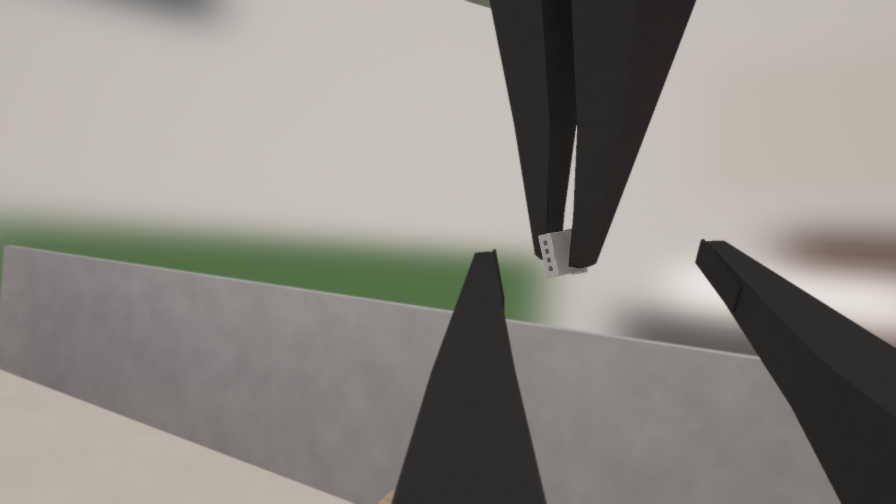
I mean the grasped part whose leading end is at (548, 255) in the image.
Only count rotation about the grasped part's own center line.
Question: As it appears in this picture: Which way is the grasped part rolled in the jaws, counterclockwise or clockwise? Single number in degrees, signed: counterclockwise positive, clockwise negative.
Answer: +20
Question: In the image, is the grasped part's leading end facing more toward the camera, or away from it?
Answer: toward
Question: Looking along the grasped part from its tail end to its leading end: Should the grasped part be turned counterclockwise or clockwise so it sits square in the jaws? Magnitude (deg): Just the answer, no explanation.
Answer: counterclockwise, 20 degrees
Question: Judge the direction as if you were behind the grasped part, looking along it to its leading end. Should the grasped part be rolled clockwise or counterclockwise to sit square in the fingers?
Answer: counterclockwise
